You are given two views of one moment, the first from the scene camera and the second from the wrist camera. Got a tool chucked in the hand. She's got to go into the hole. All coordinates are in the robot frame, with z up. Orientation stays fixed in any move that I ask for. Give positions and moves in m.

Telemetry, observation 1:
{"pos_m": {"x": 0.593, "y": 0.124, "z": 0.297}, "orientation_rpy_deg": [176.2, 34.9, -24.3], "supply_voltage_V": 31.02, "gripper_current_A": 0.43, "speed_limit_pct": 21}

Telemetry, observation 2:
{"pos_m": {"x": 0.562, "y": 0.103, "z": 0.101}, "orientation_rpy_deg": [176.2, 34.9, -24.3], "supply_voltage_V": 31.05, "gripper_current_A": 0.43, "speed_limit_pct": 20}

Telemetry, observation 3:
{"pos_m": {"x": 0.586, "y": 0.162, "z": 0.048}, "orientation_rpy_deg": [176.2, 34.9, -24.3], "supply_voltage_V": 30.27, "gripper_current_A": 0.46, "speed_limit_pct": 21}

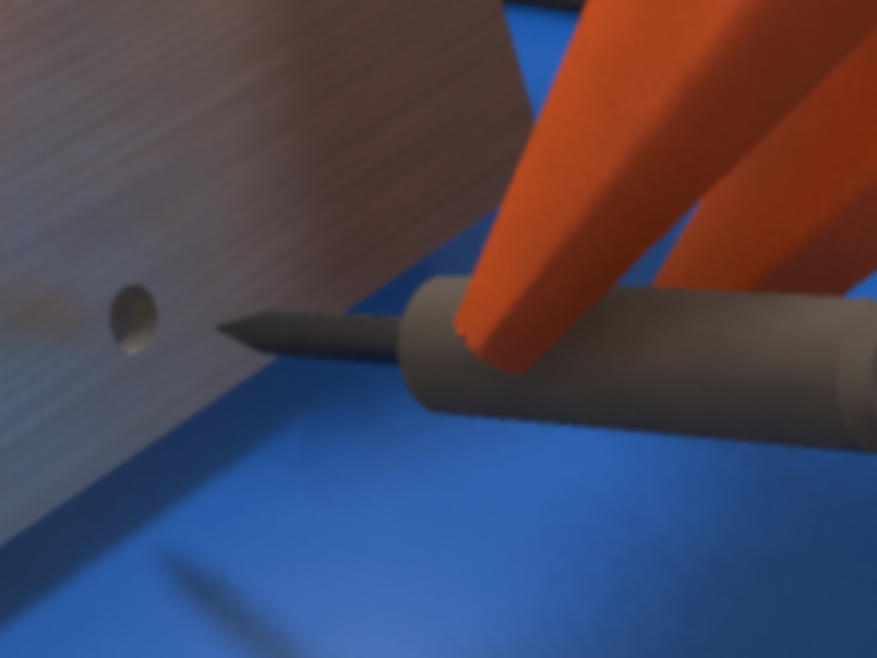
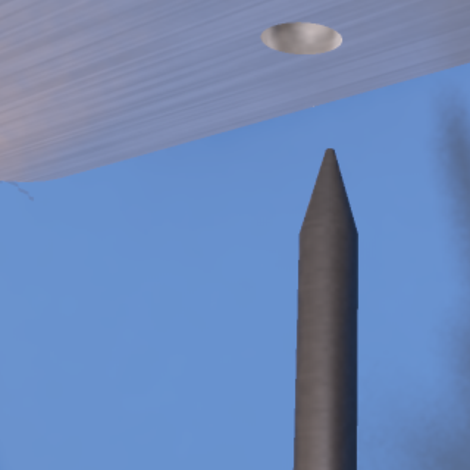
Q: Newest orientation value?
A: [176.2, 34.9, -24.3]
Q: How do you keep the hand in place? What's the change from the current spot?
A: {"x": 0.000, "y": 0.000, "z": 0.000}
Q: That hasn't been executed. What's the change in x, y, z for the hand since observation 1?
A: {"x": -0.007, "y": 0.038, "z": -0.249}
